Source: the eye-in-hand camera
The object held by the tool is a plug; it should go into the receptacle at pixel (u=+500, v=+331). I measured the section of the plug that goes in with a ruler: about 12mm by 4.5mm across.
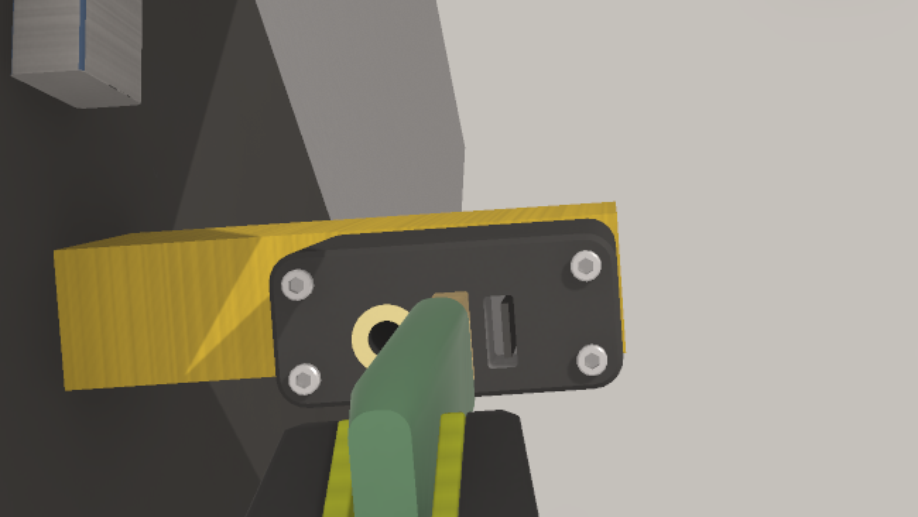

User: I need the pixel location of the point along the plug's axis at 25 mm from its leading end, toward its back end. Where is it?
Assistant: (426, 390)

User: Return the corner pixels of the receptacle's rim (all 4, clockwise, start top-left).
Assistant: (483, 296), (513, 294), (518, 366), (488, 368)

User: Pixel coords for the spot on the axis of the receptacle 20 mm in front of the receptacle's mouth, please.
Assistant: (488, 354)

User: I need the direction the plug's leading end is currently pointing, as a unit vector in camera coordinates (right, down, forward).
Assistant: [-0.03, -0.08, 1.00]

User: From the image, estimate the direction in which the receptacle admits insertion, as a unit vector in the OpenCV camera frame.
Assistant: [-0.01, -0.03, 1.00]

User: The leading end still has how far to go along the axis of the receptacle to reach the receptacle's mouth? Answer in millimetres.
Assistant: Hard to tell from nearly end-on: roughly 45 to 66 mm. A side view would settle it.

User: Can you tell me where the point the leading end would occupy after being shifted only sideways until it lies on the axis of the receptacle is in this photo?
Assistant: (464, 400)

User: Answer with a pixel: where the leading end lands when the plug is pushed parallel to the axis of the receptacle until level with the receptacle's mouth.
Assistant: (492, 284)

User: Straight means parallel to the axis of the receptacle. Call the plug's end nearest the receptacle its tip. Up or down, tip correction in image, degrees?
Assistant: Down 3°

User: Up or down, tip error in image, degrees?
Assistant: Up 3°

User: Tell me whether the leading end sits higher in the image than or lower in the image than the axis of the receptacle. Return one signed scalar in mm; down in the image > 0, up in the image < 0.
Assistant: -8

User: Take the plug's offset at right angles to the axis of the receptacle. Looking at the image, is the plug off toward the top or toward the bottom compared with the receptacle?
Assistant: It's off toward the top of the image.

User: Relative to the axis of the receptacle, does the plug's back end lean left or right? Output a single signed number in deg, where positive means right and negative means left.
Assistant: +1

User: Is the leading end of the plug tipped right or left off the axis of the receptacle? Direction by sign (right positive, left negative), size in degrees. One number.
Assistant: -1

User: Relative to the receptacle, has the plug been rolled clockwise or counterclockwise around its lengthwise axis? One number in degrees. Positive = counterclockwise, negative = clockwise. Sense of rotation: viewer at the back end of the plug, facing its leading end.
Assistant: 0

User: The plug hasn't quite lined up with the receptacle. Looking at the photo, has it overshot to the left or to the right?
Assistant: It has overshot to the left.

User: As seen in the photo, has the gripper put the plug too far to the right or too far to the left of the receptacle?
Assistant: It has put it too far to the left.
